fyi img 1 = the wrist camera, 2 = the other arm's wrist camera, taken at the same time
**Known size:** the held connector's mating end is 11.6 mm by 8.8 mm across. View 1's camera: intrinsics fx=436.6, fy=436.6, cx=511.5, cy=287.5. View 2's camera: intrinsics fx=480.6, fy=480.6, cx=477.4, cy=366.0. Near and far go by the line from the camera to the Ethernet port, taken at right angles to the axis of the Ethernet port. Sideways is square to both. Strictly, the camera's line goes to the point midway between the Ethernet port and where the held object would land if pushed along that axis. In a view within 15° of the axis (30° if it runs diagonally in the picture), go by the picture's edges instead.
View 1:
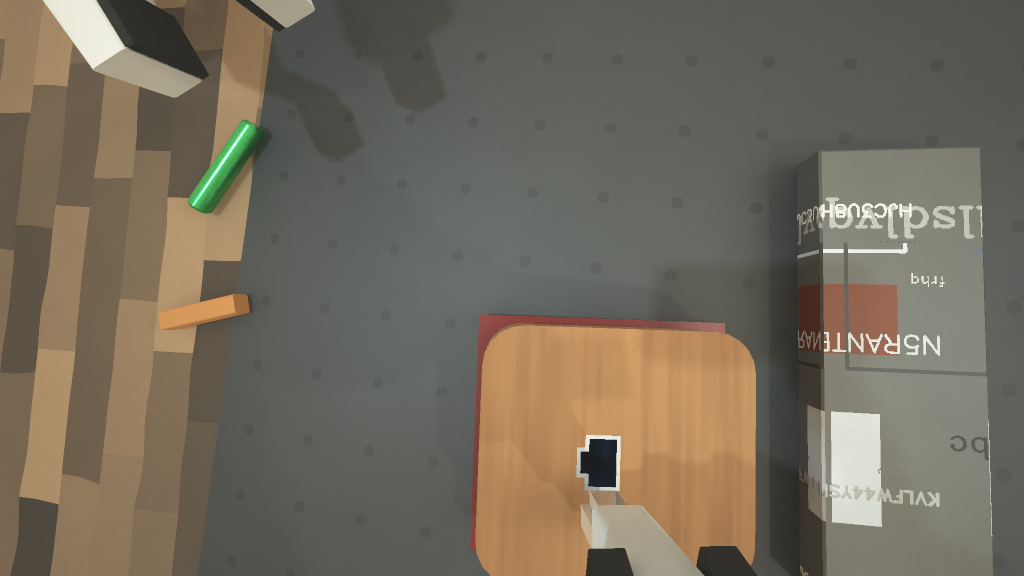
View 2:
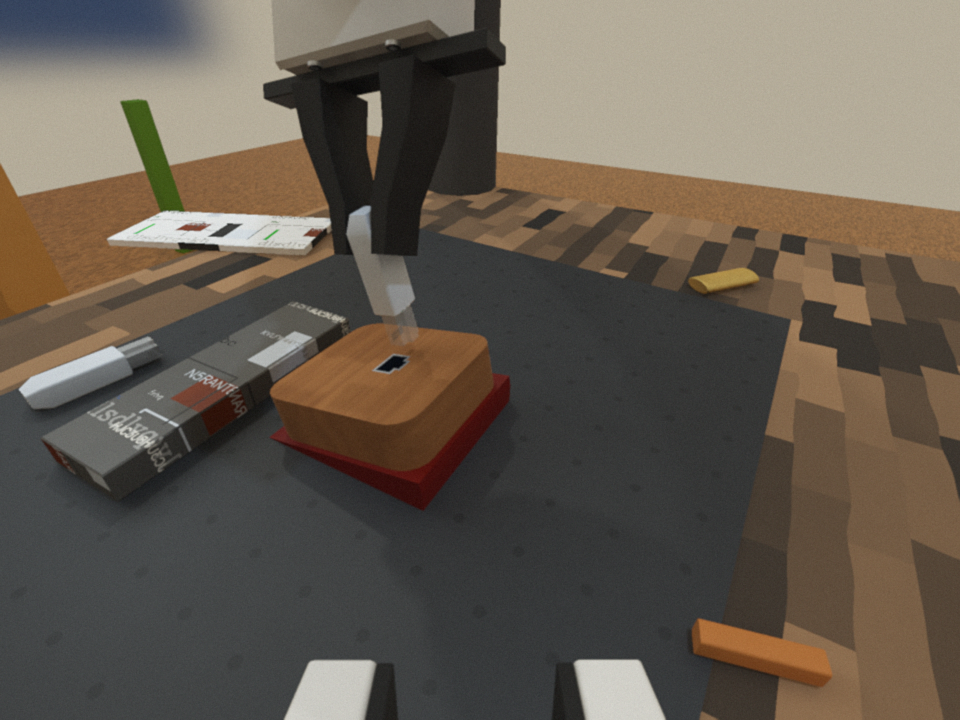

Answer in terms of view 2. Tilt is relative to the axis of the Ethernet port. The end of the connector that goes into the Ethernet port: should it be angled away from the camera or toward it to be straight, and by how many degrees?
Toward the camera, 4°

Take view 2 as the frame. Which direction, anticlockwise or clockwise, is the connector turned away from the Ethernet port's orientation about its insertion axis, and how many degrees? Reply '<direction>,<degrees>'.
anticlockwise,2

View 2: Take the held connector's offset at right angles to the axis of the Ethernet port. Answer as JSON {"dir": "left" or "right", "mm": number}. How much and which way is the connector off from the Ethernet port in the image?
{"dir": "right", "mm": 8}

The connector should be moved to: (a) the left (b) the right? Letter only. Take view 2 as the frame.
a

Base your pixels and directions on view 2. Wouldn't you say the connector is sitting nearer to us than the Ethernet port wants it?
No

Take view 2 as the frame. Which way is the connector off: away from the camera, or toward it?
away

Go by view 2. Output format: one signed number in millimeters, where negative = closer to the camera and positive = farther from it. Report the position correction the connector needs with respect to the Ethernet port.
-7

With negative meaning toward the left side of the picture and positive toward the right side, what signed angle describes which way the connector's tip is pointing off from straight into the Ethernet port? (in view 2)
+3°

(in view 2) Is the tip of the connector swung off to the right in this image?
Yes.
